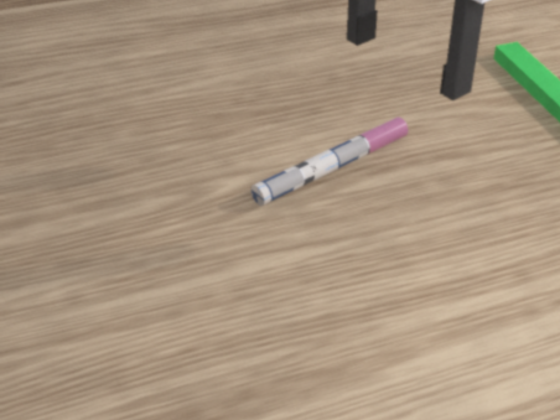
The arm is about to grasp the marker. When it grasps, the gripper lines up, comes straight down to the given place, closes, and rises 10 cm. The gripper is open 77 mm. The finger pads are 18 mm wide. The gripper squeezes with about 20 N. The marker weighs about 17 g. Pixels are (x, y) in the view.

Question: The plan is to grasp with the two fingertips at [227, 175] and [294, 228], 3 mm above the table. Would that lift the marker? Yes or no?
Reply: Yes
